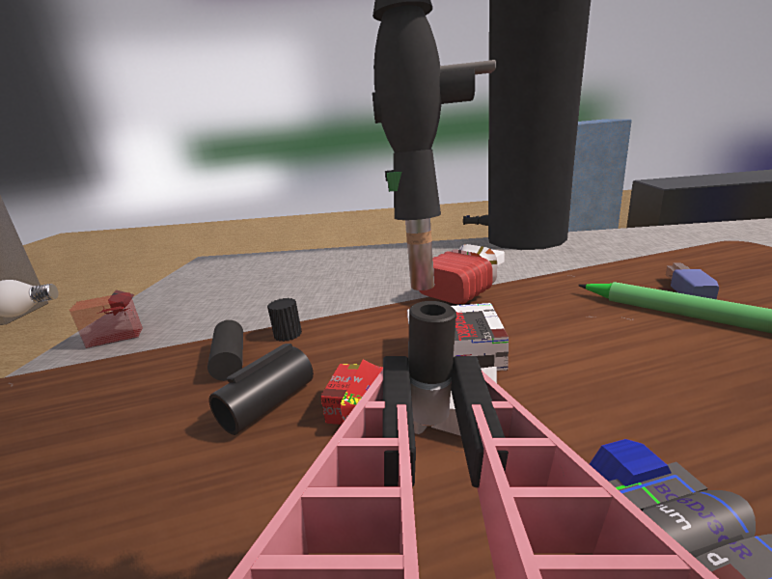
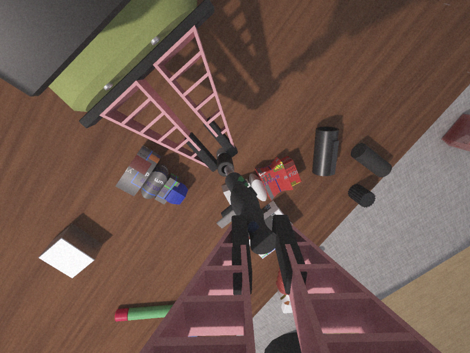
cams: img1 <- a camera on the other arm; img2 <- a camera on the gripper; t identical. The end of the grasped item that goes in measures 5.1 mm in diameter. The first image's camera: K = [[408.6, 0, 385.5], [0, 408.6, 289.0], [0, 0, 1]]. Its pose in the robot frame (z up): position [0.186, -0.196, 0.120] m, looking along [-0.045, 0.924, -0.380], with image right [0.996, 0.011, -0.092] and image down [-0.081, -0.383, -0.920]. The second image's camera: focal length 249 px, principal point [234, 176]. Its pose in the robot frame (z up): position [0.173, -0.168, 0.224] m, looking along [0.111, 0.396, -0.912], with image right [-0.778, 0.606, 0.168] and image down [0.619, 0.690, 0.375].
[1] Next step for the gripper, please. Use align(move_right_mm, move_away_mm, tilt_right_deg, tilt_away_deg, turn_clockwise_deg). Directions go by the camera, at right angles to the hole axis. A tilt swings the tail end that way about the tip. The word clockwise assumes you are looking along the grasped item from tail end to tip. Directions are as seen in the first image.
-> align(2.4, 1.9, 6, -4, 0)

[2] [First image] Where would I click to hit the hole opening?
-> [432, 309]

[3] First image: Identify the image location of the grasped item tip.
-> [422, 286]

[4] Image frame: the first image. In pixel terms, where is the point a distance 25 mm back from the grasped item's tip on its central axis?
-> [413, 164]

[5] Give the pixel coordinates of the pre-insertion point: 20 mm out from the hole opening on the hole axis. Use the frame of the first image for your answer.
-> [437, 220]

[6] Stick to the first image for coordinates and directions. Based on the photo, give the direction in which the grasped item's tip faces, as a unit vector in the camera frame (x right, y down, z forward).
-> [0.10, 0.95, 0.31]

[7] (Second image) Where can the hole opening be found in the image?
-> [225, 169]

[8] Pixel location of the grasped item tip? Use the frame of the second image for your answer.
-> [228, 169]

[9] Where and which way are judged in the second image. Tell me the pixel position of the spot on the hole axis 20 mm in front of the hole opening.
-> [228, 184]

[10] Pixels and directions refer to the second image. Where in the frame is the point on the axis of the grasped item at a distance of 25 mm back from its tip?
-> [237, 188]

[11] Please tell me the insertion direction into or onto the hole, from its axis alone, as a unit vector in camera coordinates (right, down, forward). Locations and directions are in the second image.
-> [-0.10, -0.43, 0.90]

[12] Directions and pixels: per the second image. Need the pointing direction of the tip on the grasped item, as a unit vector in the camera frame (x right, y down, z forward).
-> [-0.22, -0.42, 0.88]

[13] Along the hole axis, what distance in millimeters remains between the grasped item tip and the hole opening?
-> 6 mm

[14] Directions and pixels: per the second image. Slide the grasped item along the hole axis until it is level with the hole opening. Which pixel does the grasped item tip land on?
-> [227, 165]

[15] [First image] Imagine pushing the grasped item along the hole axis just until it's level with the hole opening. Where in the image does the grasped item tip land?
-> [421, 313]

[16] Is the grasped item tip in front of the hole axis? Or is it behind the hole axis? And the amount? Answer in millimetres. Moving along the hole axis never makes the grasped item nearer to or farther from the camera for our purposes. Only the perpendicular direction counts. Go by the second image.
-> 3 mm in front

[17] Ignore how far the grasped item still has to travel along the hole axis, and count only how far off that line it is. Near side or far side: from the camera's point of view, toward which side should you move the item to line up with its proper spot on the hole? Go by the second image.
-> Far side
